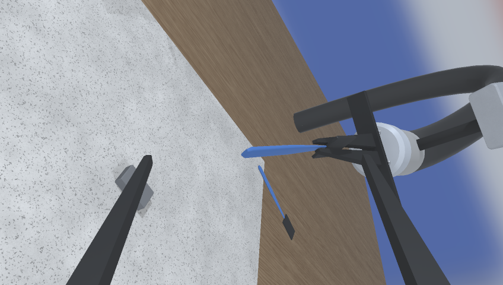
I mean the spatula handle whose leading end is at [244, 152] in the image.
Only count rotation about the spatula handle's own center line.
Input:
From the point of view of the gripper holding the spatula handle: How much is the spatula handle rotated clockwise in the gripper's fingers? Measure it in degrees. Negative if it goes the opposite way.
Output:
18
